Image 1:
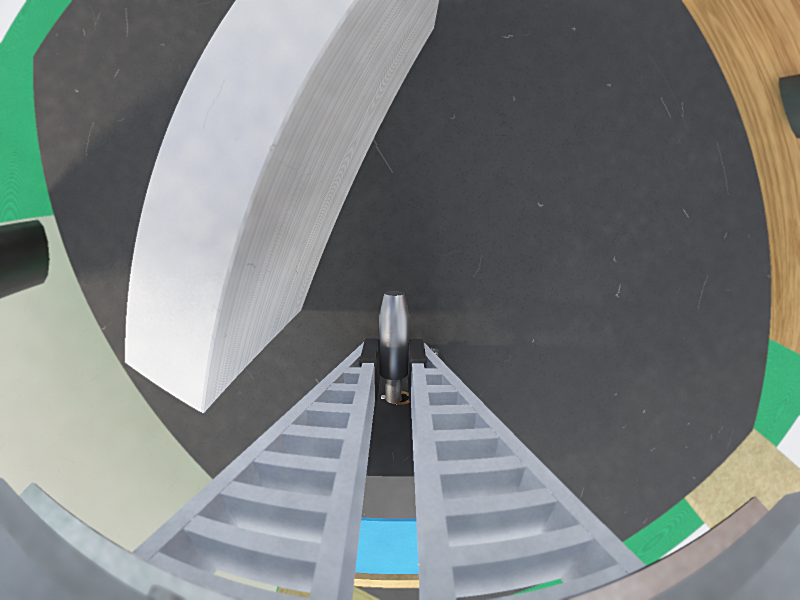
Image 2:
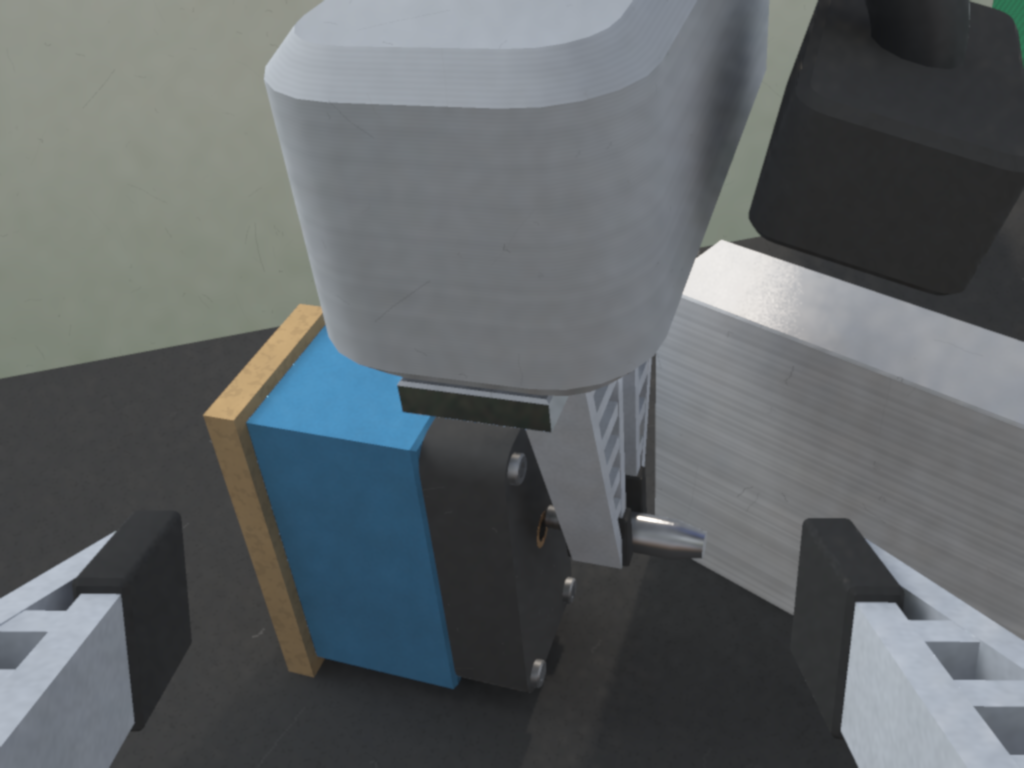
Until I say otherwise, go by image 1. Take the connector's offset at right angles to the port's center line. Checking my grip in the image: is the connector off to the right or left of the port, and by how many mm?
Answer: Left, 2.3 mm
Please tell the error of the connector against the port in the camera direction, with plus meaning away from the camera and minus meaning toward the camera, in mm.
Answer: -2.3 mm
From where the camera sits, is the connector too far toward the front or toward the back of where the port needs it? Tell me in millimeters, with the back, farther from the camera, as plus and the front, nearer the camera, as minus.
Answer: -2.3 mm
